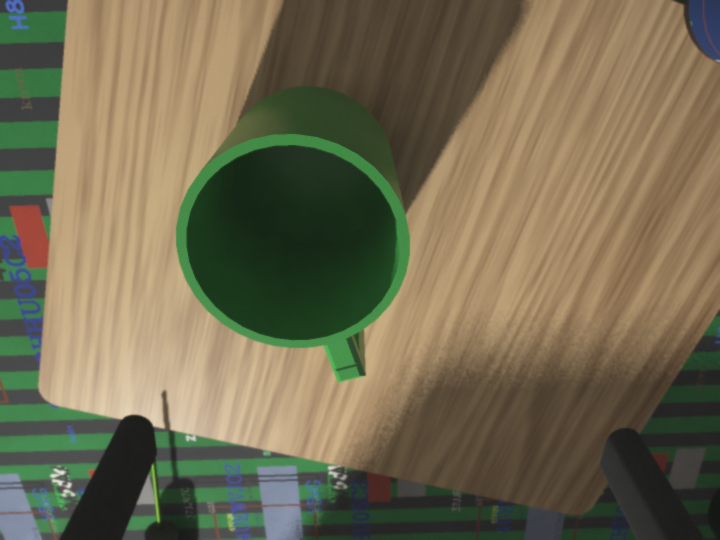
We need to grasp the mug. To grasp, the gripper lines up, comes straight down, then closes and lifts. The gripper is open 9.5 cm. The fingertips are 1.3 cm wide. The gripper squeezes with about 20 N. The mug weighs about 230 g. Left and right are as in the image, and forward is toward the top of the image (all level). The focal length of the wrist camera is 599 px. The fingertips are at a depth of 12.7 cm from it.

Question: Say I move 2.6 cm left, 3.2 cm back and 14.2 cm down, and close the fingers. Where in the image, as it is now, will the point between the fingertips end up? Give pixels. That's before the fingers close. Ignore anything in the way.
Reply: (308, 278)

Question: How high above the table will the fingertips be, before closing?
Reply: 4.0 cm

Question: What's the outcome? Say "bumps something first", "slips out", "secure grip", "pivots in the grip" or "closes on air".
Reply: secure grip
